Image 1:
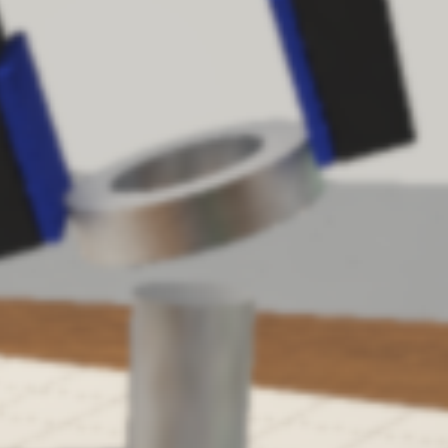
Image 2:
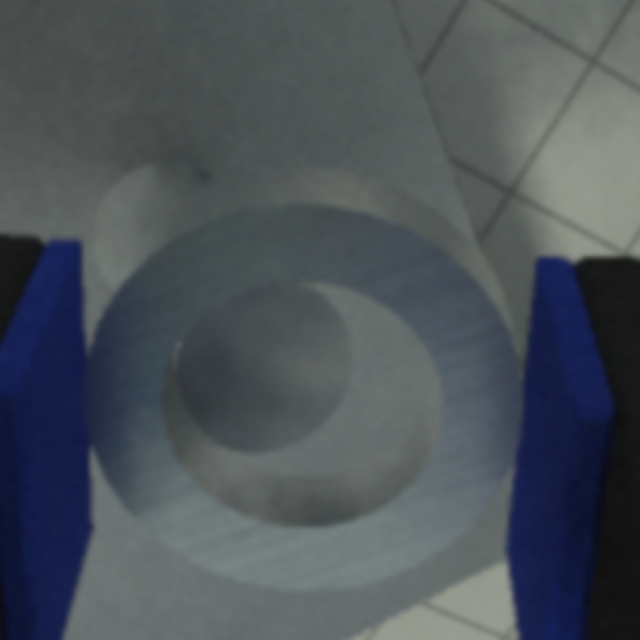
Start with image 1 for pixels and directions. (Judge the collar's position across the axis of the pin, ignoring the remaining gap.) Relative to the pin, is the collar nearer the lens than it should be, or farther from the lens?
Farther
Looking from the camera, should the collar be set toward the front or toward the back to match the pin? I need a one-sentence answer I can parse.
It should be set toward the front.
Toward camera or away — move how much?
4 mm toward the camera.
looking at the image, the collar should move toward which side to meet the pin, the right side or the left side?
the left side
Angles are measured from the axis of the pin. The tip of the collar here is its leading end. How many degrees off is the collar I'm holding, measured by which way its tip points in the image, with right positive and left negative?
19°
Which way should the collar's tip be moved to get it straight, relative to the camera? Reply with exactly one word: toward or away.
toward
